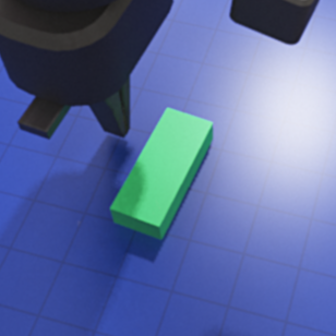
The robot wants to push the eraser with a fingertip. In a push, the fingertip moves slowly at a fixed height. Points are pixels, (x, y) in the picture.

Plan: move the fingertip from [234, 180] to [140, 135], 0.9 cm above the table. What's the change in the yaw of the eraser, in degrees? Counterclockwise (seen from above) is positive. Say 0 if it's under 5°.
52
